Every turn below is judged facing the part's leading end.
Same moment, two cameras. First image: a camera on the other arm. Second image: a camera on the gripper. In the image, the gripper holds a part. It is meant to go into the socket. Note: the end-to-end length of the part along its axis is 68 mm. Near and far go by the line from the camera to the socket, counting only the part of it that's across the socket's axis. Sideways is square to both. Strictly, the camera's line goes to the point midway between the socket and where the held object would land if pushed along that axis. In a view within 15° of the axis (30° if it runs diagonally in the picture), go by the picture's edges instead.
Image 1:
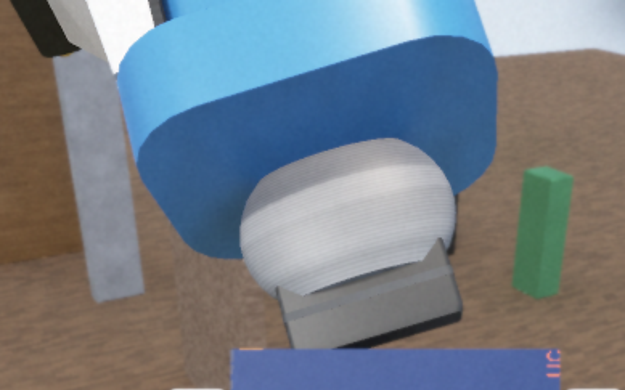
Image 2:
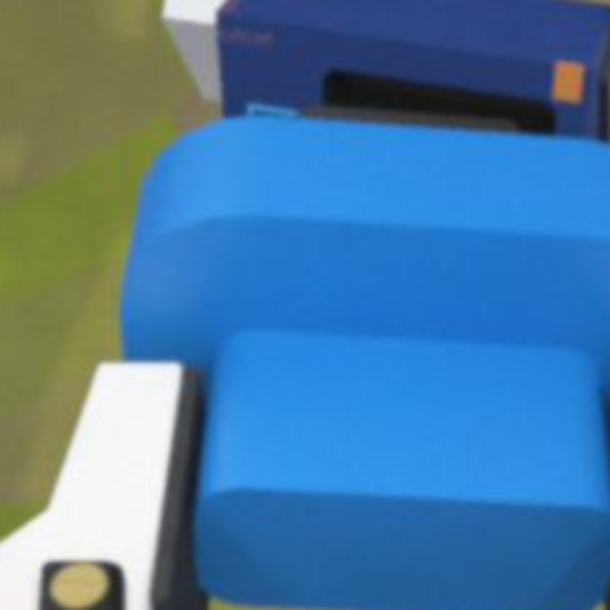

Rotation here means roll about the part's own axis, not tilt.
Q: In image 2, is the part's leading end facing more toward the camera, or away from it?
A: away
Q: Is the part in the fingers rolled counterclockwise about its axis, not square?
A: yes
